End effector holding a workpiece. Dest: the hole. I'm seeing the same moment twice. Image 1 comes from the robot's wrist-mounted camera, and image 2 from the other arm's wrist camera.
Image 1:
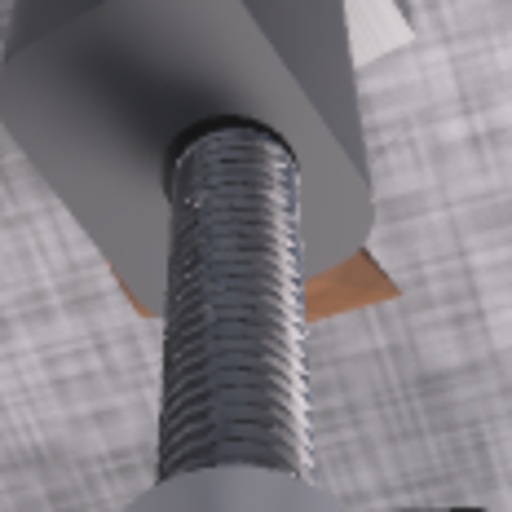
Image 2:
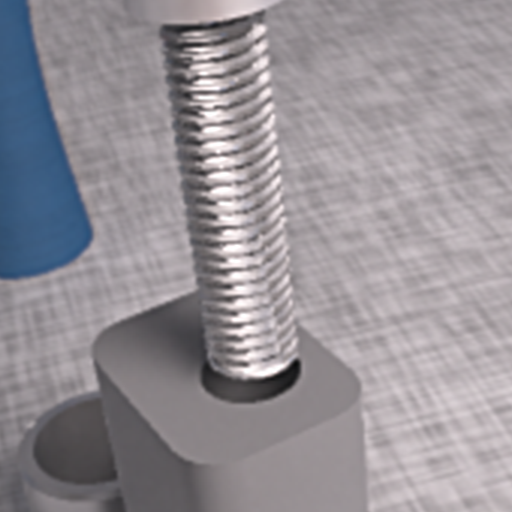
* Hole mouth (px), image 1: (229, 174)
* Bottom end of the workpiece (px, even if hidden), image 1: (235, 179)
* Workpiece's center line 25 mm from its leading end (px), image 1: (235, 303)
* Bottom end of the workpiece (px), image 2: (253, 353)
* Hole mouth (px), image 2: (250, 372)
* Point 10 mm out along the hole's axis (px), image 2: (244, 323)
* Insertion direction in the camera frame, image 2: [0.00, 0.74, 0.67]
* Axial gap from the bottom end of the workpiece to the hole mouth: 3.0 mm
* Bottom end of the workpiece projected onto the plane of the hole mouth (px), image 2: (255, 367)
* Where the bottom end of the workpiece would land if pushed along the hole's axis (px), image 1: (234, 166)

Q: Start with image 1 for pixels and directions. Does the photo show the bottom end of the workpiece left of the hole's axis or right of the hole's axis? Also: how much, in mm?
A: 0.8 mm right

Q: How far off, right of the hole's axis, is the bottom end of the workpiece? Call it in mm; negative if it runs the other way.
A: 0.8

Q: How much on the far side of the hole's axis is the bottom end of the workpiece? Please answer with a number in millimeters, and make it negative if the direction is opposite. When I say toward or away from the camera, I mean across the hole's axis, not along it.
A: -1.2

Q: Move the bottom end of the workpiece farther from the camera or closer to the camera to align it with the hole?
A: Farther
